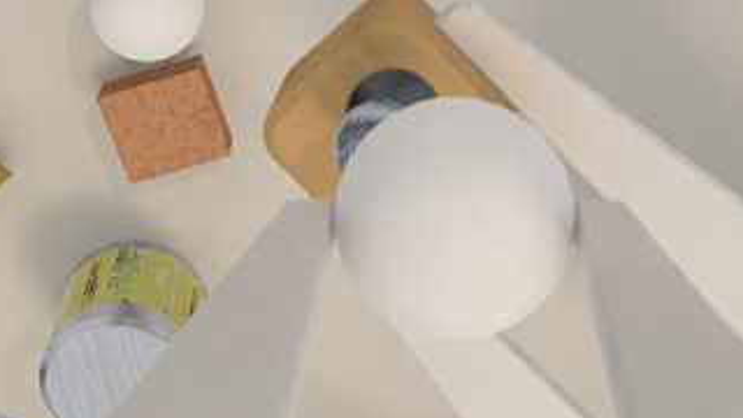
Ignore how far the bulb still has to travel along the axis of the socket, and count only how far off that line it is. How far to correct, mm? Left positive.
-2.1 mm

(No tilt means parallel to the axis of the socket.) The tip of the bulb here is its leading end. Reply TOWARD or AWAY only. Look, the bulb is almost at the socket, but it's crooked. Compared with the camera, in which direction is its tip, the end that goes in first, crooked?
AWAY

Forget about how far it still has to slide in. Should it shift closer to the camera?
Yes

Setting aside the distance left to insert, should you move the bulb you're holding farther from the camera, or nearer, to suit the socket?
Nearer

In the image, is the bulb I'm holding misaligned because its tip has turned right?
No
